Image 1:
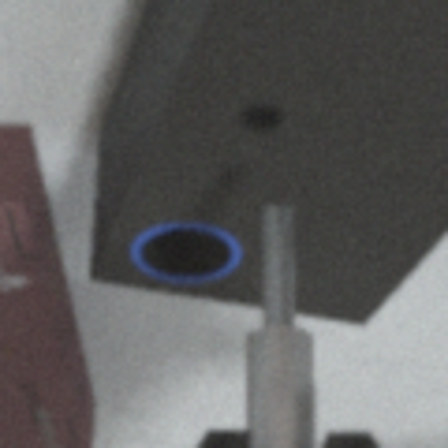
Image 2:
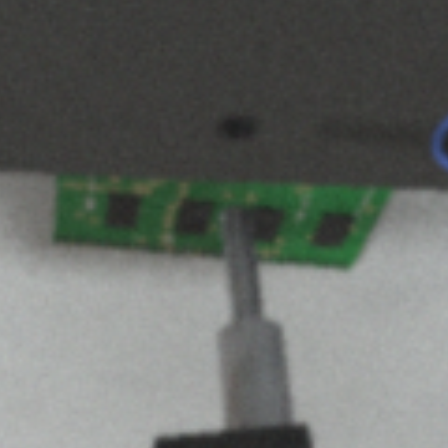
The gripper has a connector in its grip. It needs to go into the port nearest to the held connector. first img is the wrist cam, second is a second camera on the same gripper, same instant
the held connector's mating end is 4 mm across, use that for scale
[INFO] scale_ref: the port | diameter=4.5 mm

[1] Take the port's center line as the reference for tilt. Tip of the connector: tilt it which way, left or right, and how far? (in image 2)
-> 5° to the right
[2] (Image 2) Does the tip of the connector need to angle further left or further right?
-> Further right
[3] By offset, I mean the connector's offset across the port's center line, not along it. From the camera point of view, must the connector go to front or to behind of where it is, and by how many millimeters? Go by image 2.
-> To behind, 2 mm
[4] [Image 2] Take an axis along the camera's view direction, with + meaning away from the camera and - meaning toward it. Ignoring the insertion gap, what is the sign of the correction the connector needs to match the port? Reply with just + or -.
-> +
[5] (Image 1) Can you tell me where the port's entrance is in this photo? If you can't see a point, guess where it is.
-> (261, 118)
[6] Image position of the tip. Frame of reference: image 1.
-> (277, 208)
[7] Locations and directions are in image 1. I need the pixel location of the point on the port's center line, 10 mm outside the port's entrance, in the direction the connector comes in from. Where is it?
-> (263, 179)
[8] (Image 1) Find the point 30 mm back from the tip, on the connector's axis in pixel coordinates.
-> (280, 432)
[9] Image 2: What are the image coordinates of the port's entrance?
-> (237, 127)
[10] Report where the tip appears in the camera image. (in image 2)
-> (236, 210)
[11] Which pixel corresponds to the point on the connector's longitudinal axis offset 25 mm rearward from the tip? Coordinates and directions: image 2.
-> (255, 386)
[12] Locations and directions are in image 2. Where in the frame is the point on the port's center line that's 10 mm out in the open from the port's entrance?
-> (237, 189)
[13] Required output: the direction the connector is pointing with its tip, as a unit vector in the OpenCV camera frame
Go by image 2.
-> [-0.07, -0.88, 0.47]
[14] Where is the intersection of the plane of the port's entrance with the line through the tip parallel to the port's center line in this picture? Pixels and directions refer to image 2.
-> (236, 119)
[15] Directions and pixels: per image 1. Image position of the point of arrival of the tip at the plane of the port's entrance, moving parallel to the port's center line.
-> (275, 119)
